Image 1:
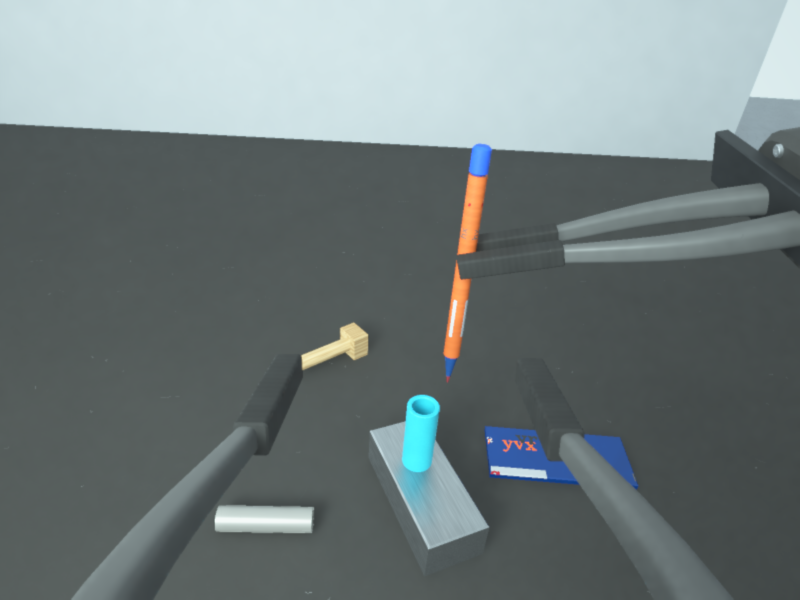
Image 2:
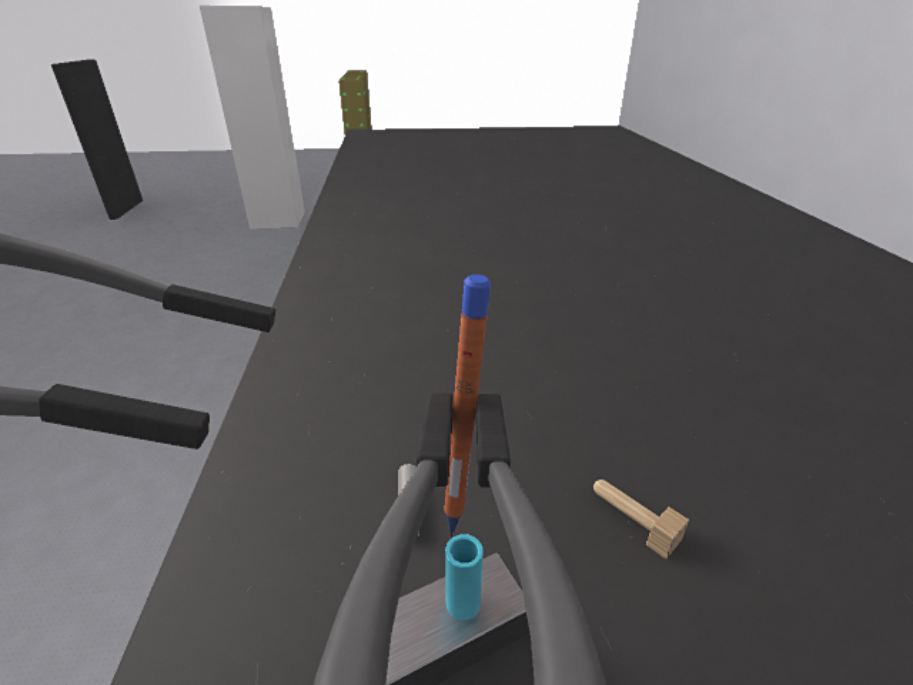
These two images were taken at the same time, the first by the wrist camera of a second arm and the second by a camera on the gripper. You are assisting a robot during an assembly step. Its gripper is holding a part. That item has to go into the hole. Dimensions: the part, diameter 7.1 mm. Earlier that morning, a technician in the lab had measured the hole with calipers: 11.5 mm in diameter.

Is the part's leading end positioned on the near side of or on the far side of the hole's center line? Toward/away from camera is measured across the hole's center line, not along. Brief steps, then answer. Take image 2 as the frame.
Image 2: lower end at [451, 536], hole at [464, 550]
Image 1: lower end at [447, 382], hole at [423, 405]
Let g be the gap along the axis, d the offset away from image 2's camera, and s the offset to the right in image 2
s ≈ -5.3 mm
In image 2 it looks 4.6 mm out along the axis: 0.57 g + 0.82 d + 0.02 s = 4.6
In image 1 it looks 12.3 mm out along the axis: 0.72 g - 0.03 d + 0.69 s = 12.3
Solving: g = 21.8 mm, d = -9.4 mm
Answer: near side
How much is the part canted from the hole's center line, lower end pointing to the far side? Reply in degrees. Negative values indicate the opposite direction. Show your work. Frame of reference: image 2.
If it were straight, the part would be seen about 36° from end-on
It's seen about 36° from end-on
Its top leans 36 - 36 = 0°
Answer: 0
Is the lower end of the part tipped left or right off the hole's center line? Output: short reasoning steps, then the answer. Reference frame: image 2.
Lower end at [451, 536]
50 mm back along its center line: [461, 442]
If it were straight, that would be at [450, 441]
The difference has a component of 10.2 px right
At about 3.02 px/mm, that's 10.2 / 3.02 = 3.4 mm
Its top leans asin(3.4 / 50) = 4° that way, so its lower end points left
Answer: left
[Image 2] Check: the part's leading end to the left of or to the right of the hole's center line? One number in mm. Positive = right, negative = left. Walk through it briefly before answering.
Lower end at [451, 536], hole at [464, 550]
Gap along the axis ≈ 21.8 mm
Pushed straight in, it lands at [451, 570]
Its miss has a component of 12.8 px left
Scale that way ≈ 2.4 px/mm
Offset = 12.8 / 2.4 = 5.3 mm
Answer: -5.3
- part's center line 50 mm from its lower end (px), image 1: [461, 287]
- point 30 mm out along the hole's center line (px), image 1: [429, 359]
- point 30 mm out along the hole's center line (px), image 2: [465, 502]
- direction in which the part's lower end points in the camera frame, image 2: [-0.07, 0.84, 0.54]
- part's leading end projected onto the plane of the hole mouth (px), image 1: [442, 415]
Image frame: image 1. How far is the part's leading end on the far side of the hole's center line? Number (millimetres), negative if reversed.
-4.7
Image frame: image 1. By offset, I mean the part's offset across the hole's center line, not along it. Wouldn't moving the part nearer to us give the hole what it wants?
No
